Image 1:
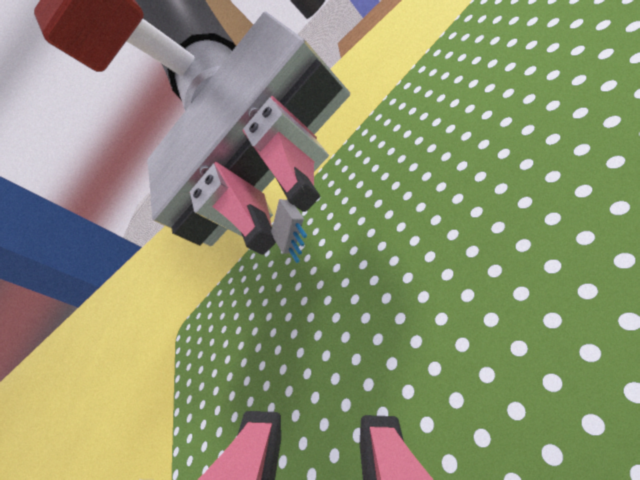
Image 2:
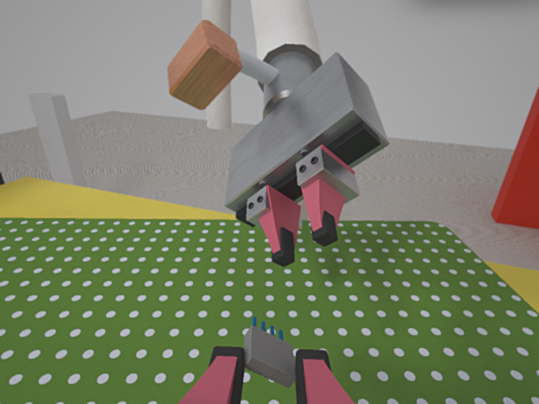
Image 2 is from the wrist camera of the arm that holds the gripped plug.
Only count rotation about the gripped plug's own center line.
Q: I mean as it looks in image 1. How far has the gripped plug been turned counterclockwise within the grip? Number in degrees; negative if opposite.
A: 30
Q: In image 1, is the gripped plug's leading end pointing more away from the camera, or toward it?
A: toward
